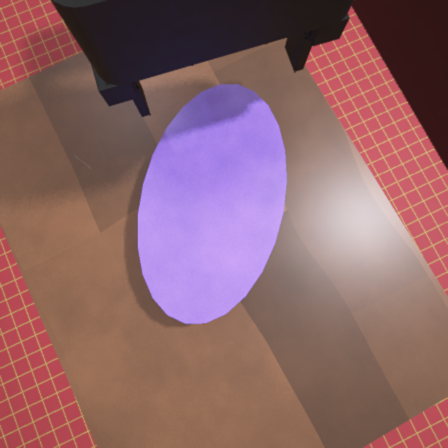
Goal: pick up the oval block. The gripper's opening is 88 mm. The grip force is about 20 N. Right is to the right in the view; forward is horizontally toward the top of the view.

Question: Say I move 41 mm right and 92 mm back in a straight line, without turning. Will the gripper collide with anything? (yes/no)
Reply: no
